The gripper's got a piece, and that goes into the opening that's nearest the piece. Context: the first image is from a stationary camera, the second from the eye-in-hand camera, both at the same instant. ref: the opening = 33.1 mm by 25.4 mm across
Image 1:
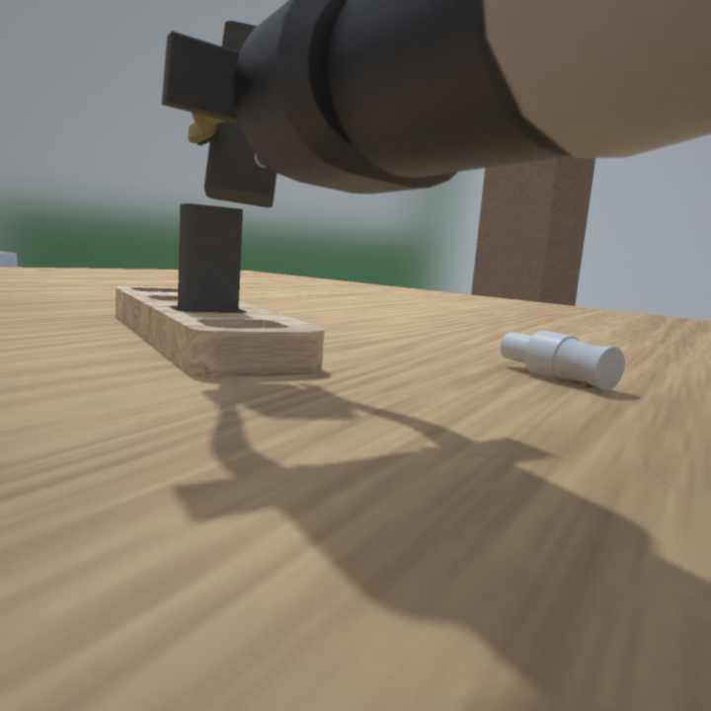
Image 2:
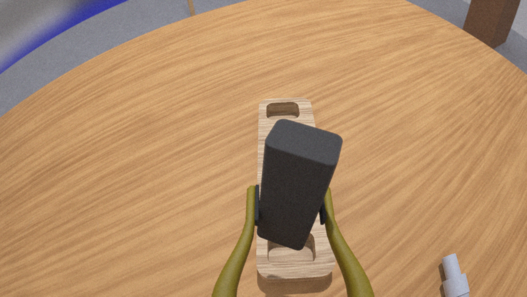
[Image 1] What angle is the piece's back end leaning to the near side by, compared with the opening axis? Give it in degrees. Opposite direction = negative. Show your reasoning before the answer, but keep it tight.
If it were straight, the piece would be seen about 94° from end-on
It's seen about 105° from end-on
Its back end leans 105 - 94 = 11° to the far side, so its lower end points to the near side
Final answer: -11
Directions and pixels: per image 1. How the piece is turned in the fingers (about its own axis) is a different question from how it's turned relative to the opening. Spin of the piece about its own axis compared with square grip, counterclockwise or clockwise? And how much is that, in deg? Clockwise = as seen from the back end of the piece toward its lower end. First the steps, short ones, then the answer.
Across its lower end, its midline runs from (204, 191) to (273, 202)
Square in the fingers, that would run from (206, 188) to (270, 205)
So it's rolled about 21° clockwise
Final answer: 21° clockwise
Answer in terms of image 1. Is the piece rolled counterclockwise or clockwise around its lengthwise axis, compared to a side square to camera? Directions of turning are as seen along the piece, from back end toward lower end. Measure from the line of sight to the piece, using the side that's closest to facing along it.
clockwise
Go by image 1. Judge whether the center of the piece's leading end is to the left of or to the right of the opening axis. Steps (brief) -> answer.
Lower end at (239, 197), opening at (242, 323)
Gap along the axis ≈ 47.9 mm
Pushed straight in, it lands at (234, 325)
Its miss has a component of 8.7 px left
Scale that way ≈ 2.61 px/mm
Offset = 8.7 / 2.61 = 3.3 mm
Final answer: left
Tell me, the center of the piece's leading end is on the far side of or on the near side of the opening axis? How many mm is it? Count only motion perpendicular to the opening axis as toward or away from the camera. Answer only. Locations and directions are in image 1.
5.9 mm to the near side
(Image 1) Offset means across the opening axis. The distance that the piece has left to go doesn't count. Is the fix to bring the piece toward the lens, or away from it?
Away from the lens, 5.9 mm.
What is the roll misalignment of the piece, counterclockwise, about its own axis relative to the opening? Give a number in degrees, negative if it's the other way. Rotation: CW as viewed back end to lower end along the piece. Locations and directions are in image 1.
-21
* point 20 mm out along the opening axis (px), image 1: (245, 272)
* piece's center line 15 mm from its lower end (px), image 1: (244, 157)
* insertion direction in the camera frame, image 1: [-0.08, 0.98, 0.17]
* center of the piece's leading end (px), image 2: (283, 230)
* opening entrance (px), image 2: (291, 248)
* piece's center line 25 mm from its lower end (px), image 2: (290, 201)
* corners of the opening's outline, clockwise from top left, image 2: (267, 232), (313, 230), (316, 264), (267, 266)
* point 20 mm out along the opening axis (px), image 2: (292, 239)
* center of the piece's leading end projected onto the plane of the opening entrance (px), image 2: (284, 254)
